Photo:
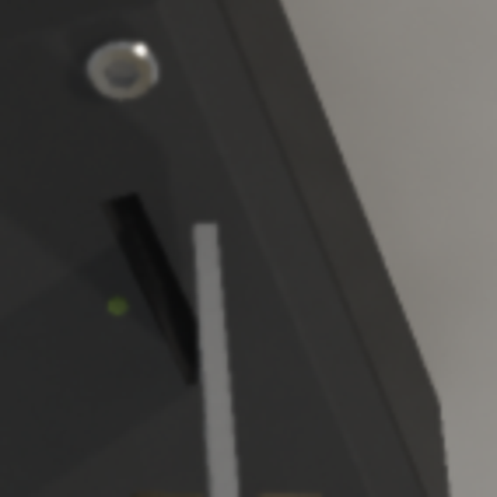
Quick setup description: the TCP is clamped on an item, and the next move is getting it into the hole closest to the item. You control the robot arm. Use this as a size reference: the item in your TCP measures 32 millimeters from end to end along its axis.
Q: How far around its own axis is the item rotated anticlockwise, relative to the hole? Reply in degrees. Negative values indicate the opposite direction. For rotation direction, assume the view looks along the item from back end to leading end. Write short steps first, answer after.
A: Across its leading end, its midline runs from (198, 310) to (219, 308)
Matched to the hole, that would run from (198, 312) to (218, 306)
So it's rolled about 17° clockwise
Final answer: -17
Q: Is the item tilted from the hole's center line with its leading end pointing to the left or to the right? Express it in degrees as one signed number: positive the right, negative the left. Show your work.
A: Leading end at (208, 309)
20 mm back along its center line: (222, 494)
If it were straight, that would be at (200, 484)
The difference has a component of 23.2 px to the right
At about 11.34 px/mm, that's 23.2 / 11.34 = 2.0 mm
Its back end leans asin(2.0 / 20) = 6° that way, so its leading end points to the left
Final answer: -6
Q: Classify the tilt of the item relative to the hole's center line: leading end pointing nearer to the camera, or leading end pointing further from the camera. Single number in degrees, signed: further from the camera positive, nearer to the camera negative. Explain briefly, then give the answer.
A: If it were straight, the item would be seen about 45° from end-on
It's seen about 50° from end-on
Its back end leans 50 - 45 = 5° further from the camera, so its leading end points nearer to the camera
Final answer: -5
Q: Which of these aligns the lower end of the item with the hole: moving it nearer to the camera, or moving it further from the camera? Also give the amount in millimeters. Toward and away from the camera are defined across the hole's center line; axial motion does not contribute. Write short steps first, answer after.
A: Leading end at (208, 309), hole at (162, 292)
Gap along the axis ≈ 3.2 mm
Pushed straight in, it lands at (210, 285)
Its miss has a component of 9.1 px nearer to the camera
Scale that way ≈ 7.54 px/mm
Offset = 9.1 / 7.54 = 1.2 mm
Final answer: Further, 1.2 mm
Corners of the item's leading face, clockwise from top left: (193, 223), (215, 221), (222, 389), (202, 391)
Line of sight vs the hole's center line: 45 degrees
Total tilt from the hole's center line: 7 degrees
